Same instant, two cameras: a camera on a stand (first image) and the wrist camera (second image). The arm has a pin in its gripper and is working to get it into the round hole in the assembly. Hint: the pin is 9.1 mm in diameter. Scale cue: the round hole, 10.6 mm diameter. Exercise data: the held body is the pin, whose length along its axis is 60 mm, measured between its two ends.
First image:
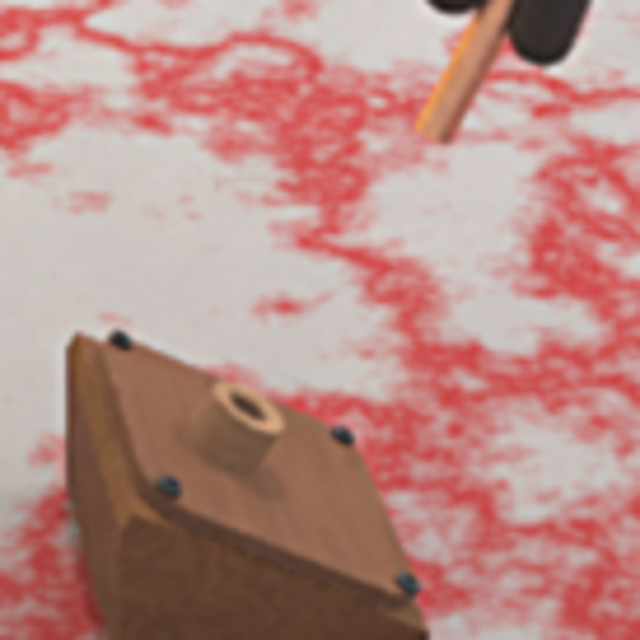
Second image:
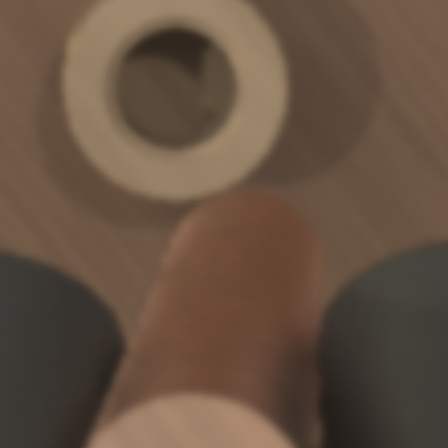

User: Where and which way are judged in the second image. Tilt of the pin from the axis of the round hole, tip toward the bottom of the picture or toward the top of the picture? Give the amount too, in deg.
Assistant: 0°

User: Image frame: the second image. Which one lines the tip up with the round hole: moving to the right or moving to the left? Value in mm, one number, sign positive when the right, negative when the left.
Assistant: -0.1

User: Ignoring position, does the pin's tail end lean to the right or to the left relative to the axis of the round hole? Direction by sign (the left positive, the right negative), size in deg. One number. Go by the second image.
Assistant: 6

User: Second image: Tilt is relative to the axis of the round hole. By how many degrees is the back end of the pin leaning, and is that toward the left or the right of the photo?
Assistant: 6°, toward the left.

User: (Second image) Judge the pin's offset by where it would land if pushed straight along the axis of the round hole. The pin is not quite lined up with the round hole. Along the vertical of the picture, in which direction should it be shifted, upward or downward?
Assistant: Upward

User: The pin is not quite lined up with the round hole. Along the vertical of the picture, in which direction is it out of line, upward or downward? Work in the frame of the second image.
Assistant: Downward
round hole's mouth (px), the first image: (250, 406)
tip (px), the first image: (432, 135)
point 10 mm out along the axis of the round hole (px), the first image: (272, 373)
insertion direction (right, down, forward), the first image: [-0.50, 0.78, 0.38]
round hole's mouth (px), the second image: (177, 89)
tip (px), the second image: (245, 267)
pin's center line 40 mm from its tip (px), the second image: (215, 406)
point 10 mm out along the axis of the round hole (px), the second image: (183, 100)
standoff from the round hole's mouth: 79.9 mm
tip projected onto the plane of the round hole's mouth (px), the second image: (178, 130)
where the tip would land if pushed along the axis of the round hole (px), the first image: (245, 409)
